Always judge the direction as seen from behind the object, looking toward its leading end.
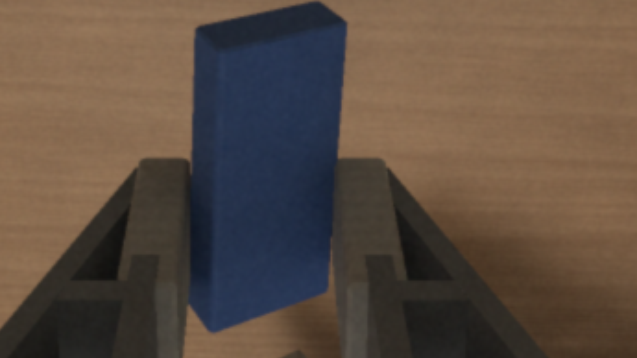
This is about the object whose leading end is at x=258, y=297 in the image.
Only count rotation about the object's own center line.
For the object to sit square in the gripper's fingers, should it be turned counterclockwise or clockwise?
Clockwise
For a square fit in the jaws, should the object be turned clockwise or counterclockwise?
Clockwise
